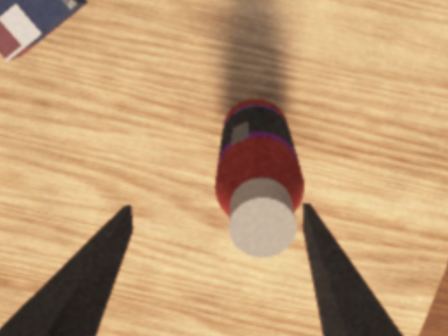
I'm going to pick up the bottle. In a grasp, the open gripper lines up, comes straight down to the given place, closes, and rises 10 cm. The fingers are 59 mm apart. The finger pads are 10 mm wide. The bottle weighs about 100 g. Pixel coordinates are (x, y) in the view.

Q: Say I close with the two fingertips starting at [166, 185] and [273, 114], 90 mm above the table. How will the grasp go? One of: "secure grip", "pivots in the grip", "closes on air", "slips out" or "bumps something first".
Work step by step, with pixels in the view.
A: Way in: clear.
Between the pads: nothing. They close 12 mm to the side of it.
Answer: closes on air
